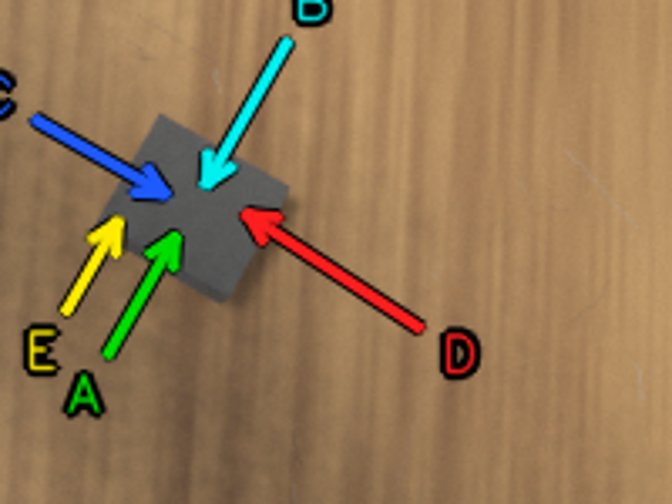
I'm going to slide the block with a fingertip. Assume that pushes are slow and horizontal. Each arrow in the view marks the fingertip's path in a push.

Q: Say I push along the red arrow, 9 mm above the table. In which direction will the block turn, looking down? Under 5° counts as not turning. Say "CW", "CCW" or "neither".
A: CCW
